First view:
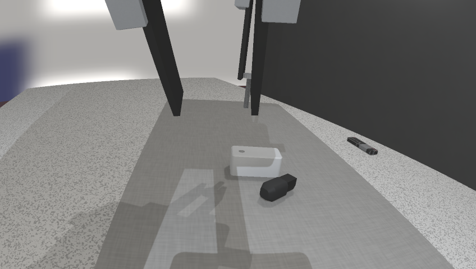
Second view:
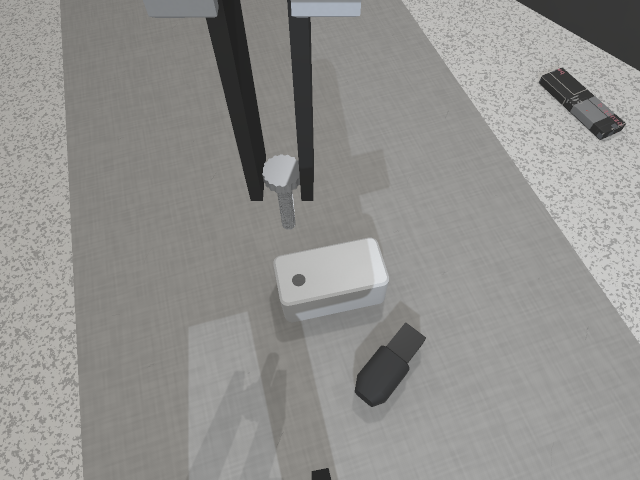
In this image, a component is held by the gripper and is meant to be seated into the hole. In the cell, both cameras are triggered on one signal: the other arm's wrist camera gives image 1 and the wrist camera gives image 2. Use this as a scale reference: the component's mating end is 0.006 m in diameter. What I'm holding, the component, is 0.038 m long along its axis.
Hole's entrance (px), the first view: (241, 151)
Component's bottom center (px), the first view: (245, 108)
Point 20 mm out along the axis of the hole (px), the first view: (243, 135)
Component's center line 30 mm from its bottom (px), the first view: (249, 81)
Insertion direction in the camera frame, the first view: [-0.08, 0.93, 0.35]
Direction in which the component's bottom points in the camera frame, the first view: [-0.11, 0.92, 0.38]
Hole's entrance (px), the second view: (298, 280)
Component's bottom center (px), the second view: (288, 224)
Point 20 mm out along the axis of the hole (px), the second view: (295, 262)
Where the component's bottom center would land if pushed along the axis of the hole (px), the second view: (297, 275)
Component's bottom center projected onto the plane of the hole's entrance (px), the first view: (241, 150)
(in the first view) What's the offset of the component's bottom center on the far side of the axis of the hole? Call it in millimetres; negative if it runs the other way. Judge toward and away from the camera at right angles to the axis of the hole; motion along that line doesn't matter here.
2.8
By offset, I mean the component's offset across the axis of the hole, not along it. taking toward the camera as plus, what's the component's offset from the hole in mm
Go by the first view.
-2.8 mm
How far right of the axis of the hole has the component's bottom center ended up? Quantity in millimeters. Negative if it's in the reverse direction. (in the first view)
-0.3
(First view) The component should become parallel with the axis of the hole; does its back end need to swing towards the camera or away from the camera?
Away
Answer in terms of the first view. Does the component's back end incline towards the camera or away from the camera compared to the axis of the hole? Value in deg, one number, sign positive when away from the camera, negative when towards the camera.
-2
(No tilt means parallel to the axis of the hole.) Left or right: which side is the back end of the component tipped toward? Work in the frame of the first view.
Right
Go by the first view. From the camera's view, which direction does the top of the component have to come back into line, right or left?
Left
